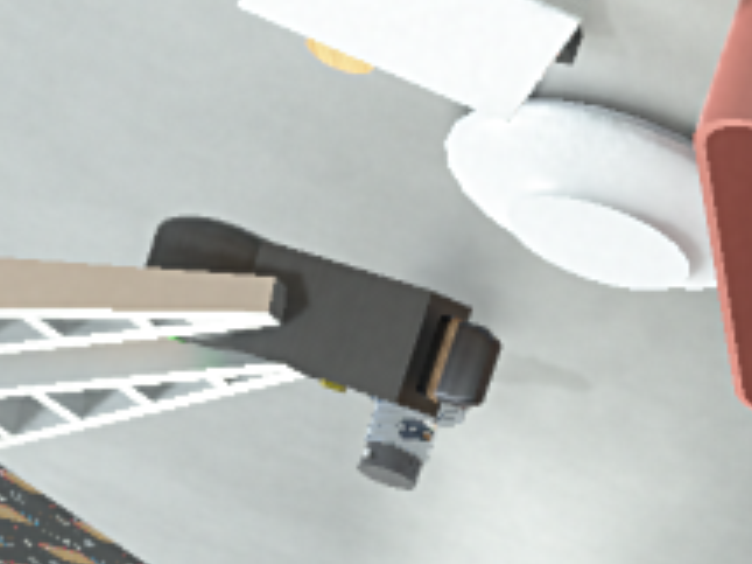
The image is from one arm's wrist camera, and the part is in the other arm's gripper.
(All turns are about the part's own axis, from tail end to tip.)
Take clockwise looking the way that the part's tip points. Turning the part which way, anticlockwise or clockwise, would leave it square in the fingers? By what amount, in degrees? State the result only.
anticlockwise, 14°
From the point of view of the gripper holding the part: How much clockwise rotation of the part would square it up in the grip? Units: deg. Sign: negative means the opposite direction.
-14
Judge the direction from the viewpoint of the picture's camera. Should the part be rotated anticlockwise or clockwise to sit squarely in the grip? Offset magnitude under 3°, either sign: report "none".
clockwise
